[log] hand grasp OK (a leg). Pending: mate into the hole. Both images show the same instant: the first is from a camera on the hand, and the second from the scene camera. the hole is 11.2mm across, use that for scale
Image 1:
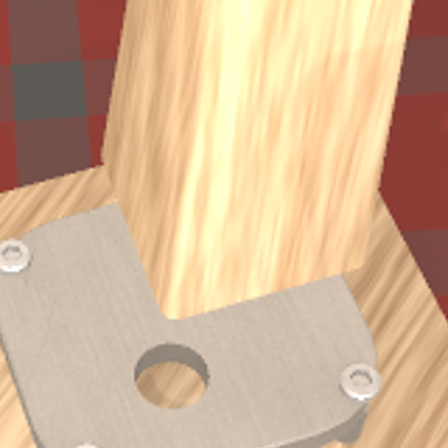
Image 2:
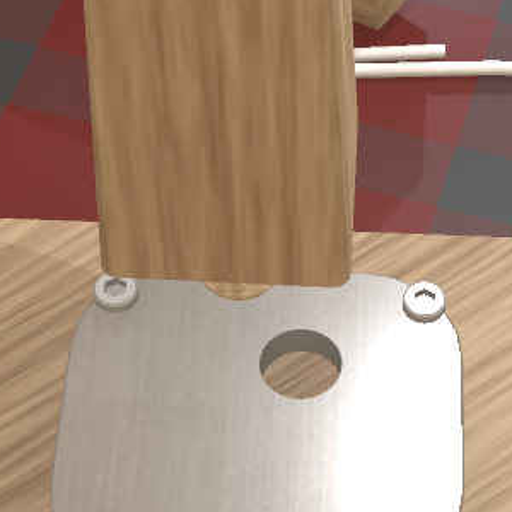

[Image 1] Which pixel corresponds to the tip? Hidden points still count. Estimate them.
(221, 261)

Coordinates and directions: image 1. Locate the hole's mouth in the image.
(171, 375)

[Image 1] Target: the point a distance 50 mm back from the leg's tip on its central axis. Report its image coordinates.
(261, 30)

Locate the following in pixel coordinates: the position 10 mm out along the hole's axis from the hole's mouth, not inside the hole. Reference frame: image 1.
(174, 342)

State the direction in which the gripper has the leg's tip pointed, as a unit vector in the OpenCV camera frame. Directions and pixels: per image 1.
[0.03, 0.45, 0.89]

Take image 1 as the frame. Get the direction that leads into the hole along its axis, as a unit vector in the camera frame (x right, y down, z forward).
[0.04, 0.50, 0.87]

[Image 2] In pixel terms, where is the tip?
(239, 270)

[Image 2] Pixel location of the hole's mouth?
(300, 363)

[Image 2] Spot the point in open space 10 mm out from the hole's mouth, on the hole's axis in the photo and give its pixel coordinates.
(299, 322)

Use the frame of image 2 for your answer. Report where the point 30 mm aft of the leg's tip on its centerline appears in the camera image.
(228, 90)

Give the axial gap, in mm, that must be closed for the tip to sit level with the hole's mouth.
25 mm

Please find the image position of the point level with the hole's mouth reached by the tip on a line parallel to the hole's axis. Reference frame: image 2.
(248, 376)

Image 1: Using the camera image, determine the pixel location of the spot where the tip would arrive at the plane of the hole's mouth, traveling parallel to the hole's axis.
(209, 350)

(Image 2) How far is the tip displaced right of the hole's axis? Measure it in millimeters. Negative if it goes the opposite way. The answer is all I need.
-7

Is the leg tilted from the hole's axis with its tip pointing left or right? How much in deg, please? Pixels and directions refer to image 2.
left, 1 degree

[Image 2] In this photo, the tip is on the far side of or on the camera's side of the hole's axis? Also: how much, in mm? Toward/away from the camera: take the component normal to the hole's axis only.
camera's side, 2 mm

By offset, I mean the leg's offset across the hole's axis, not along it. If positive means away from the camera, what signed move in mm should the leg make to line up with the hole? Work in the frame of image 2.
+2 mm

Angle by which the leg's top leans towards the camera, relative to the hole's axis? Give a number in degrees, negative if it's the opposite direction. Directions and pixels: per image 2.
-4

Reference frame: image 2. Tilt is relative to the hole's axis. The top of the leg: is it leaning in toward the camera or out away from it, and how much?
Out away from the camera, 4 degrees

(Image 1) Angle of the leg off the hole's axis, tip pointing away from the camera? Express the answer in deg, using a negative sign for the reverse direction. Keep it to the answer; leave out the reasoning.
3

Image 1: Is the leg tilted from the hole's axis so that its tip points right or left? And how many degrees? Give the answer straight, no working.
left, 1 degree

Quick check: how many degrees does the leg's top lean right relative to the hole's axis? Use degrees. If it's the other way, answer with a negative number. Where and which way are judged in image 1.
1
